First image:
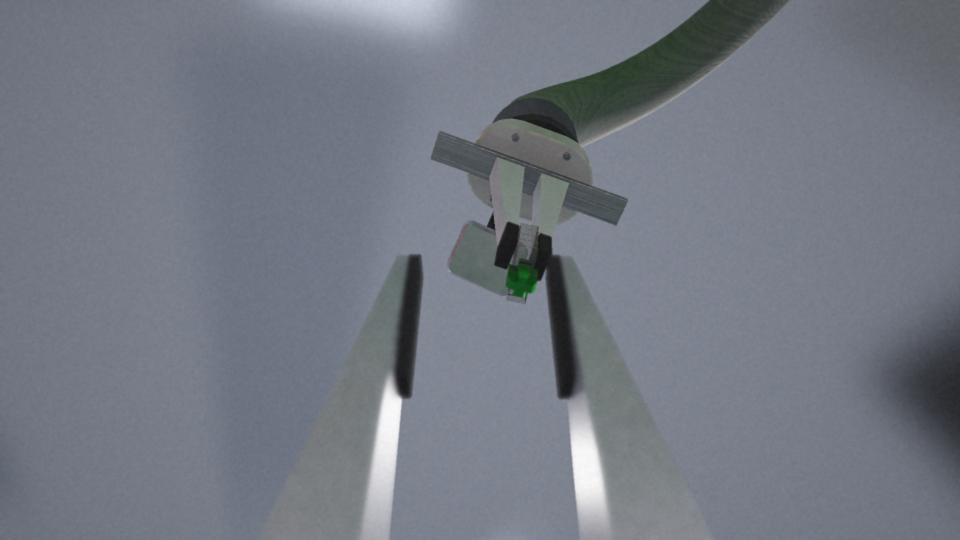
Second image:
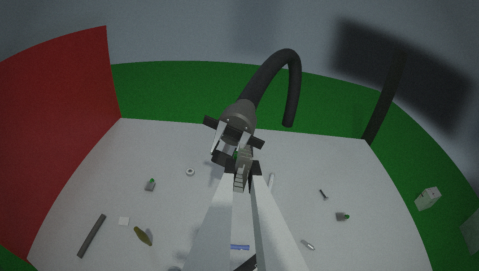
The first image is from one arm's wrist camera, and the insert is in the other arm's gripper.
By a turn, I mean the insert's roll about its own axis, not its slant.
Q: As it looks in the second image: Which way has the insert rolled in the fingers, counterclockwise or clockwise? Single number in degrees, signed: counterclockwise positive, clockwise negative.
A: -8.5
